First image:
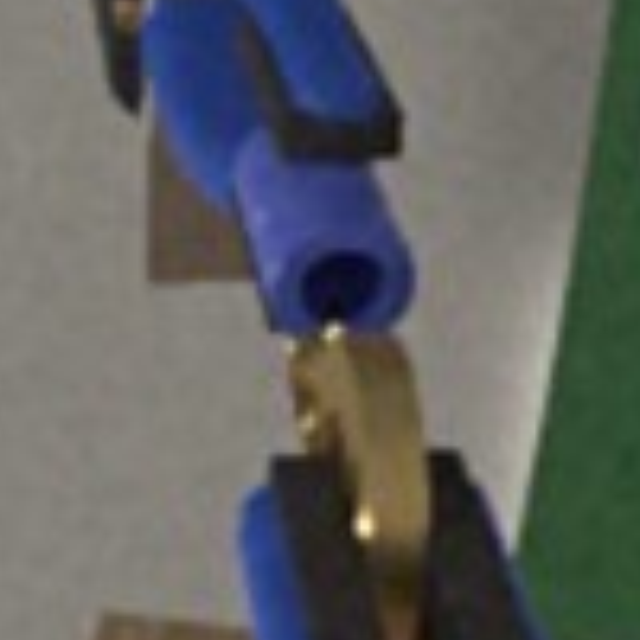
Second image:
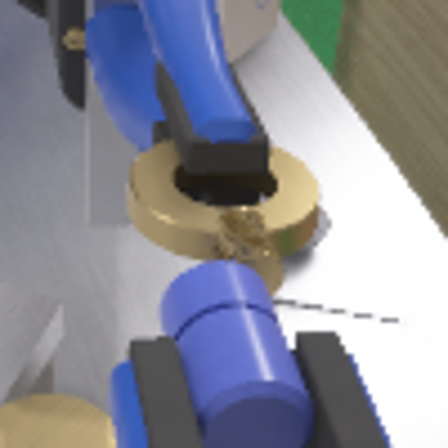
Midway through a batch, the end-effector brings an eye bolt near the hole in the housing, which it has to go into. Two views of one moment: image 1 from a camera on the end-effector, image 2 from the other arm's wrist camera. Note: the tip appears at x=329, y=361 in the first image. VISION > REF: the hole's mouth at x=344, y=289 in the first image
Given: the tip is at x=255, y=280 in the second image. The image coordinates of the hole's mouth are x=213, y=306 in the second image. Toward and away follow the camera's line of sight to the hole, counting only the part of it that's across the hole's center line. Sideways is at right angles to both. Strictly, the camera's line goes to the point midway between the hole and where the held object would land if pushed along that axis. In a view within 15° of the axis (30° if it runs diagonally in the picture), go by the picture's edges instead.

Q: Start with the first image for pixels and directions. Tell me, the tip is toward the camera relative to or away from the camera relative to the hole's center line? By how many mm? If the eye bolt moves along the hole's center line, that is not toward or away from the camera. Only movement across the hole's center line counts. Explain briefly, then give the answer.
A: The first image: tip at x=329, y=361, hole at x=344, y=289
The second image: tip at x=255, y=280, hole at x=213, y=306
Let g be the gap along the axis, d the offset away from the first image's camera, and s the offset to the right in the first image
s ≈ -3.3 mm
In the first image it looks 5.7 mm out along the axis: 0.55 g + 0.84 d + 0.02 s = 5.7
In the second image it looks 1.5 mm out along the axis: 0.6 g - 0.5 d - 0.62 s = 1.5
Solving: g = 3.1 mm, d = 4.8 mm
Final answer: away, 4.8 mm
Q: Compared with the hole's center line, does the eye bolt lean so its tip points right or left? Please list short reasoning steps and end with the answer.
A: Tip at x=329, y=361
30 mm back along its center line: x=382, y=582
If it were straight, that would be at x=397, y=582
The difference has a component of 14.5 px left
At about 13.17 px/mm, that's 14.5 / 13.17 = 1.1 mm
Its tail end leans asin(1.1 / 30) = 2° that way, so its tip points right
Final answer: right
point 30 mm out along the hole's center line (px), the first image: x=416, y=497
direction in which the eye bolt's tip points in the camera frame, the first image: [0.01, -0.66, 0.75]
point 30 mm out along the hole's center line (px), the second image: x=174, y=185
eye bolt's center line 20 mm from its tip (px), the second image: x=223, y=194
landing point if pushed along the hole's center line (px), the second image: x=260, y=294
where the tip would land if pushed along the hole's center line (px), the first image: x=323, y=342
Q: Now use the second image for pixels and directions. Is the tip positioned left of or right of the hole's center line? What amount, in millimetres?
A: right, 5.8 mm
